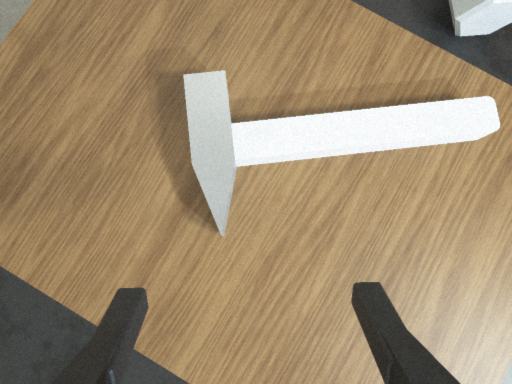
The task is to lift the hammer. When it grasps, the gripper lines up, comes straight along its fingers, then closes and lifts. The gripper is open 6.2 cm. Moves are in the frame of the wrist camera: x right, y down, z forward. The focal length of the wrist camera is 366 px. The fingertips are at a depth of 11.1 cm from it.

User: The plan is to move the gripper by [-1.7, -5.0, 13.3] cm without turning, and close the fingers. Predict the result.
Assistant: It's held firmly, and lifts cleanly.
